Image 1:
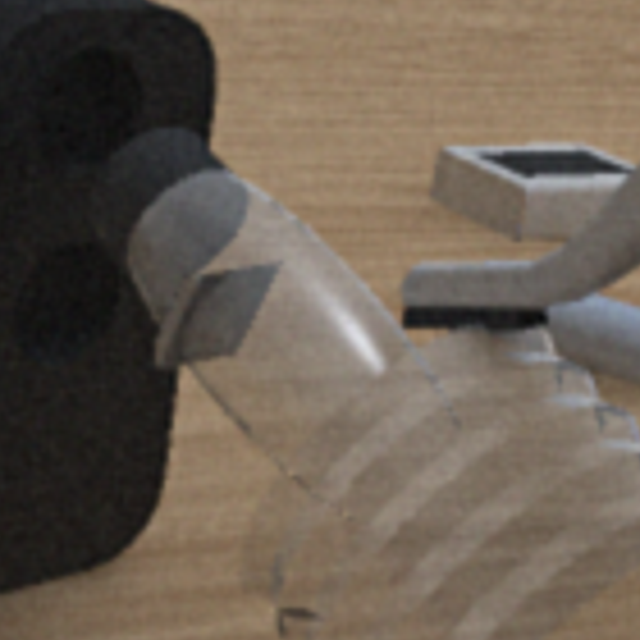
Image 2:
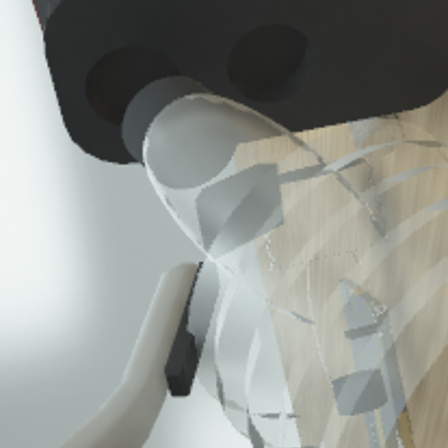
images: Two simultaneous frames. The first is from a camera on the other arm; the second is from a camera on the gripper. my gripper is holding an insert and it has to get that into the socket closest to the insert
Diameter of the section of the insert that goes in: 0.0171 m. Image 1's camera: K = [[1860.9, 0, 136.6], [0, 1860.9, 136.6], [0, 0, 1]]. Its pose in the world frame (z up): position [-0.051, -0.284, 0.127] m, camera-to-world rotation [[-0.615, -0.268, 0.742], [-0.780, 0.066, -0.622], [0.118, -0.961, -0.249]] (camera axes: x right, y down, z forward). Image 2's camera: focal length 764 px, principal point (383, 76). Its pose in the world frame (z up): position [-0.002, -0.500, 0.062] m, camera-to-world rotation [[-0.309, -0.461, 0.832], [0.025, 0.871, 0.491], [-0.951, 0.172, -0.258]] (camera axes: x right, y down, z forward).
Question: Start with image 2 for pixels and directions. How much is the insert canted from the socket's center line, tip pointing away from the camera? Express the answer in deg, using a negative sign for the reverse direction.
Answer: +3
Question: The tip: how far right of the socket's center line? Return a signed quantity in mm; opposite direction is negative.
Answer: +5
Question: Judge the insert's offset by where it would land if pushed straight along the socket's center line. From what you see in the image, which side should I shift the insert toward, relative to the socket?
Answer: The left
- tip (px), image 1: (144, 179)
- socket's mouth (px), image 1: (89, 113)
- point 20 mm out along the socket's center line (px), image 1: (188, 155)
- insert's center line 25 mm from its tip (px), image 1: (262, 311)
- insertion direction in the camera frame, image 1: [-0.61, -0.27, 0.74]
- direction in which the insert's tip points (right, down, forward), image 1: [-0.54, -0.60, 0.59]
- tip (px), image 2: (167, 119)
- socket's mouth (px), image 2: (134, 87)
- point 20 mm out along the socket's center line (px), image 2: (139, 144)
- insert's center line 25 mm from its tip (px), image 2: (239, 182)
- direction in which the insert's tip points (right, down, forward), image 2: [-0.64, -0.35, 0.69]
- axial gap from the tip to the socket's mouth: 13 mm
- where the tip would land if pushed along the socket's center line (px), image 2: (162, 85)
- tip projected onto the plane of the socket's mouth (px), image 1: (82, 150)
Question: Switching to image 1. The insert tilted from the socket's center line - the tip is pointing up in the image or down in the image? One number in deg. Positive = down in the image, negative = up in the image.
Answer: -19
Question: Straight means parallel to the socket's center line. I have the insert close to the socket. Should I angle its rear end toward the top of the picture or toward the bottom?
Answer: Top
